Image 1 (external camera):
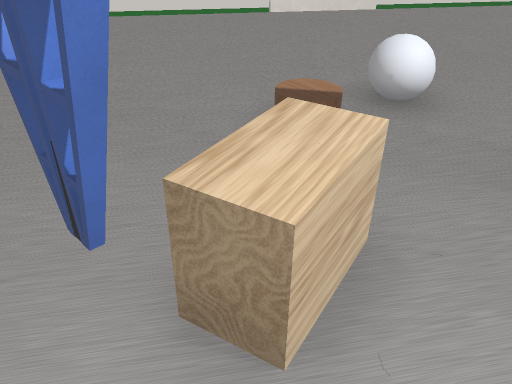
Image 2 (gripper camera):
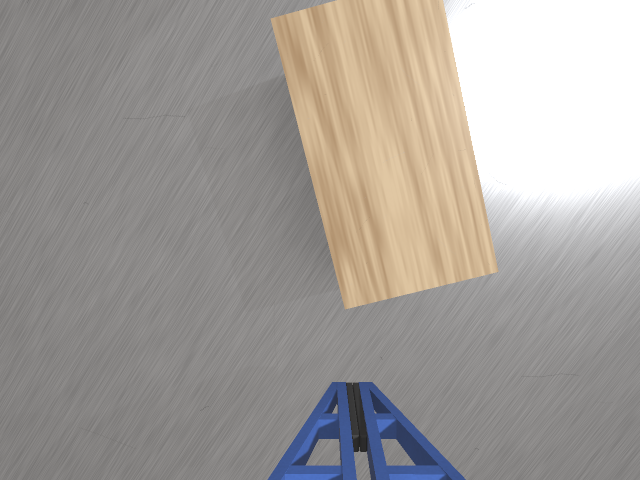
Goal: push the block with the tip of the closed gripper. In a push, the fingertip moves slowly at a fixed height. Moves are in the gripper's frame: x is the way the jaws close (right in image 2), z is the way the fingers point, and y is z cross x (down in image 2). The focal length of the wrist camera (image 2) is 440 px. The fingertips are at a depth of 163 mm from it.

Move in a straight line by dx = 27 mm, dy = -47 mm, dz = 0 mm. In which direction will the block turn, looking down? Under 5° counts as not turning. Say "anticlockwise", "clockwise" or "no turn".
anticlockwise

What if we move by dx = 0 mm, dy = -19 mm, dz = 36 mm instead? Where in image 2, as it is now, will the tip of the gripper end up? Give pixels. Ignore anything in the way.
(347, 310)

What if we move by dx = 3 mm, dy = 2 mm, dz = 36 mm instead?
(354, 355)

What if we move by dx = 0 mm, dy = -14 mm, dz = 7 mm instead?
(351, 346)

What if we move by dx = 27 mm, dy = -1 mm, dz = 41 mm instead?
(406, 345)
